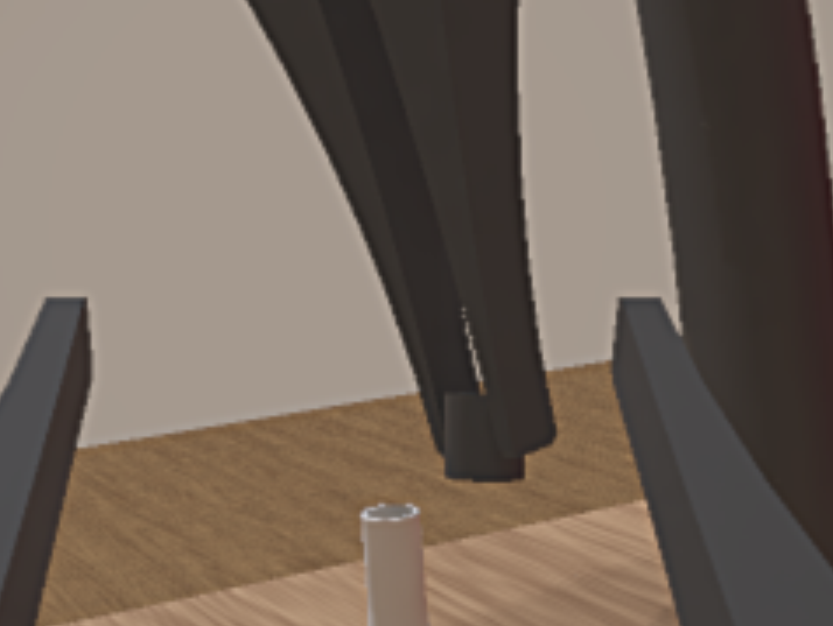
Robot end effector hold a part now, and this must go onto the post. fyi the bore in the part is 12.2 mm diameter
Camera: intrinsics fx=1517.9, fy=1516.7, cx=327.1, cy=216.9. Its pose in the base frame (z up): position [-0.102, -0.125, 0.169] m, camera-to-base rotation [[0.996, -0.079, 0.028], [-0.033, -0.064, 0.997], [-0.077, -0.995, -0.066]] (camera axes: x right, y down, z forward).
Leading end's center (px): (485, 478)
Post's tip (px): (390, 511)
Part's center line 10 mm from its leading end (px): (485, 428)
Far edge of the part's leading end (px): (483, 475)
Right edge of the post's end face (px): (419, 510)
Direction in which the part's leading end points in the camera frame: [-0.01, 1.00, -0.09]
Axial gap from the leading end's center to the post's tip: 1.5 mm
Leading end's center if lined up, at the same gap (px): (389, 504)
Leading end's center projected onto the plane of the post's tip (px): (485, 486)
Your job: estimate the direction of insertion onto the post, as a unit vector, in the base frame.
[0.00, 0.00, -1.00]
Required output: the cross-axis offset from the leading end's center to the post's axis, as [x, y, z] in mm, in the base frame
[-20.1, -13.3, 0.0]
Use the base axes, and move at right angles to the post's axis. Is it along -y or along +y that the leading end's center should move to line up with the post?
-y
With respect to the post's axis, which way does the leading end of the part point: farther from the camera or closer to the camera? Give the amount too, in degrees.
9 degrees closer
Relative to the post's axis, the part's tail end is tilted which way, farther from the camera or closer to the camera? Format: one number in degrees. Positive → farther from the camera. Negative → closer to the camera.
9
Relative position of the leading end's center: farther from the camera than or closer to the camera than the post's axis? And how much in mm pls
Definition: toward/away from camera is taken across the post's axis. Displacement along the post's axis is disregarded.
Hard to tell from this view: somewhere between 10.0 mm farther and 21.0 mm farther. A closer look or another angle would help.
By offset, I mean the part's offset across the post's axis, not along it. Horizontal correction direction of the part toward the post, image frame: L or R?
L
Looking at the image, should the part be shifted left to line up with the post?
Yes
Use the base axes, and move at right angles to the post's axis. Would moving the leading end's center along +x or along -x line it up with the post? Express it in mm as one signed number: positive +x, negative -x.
-20.1
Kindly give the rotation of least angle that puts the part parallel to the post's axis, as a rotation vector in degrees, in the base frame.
[9, -5, 0]
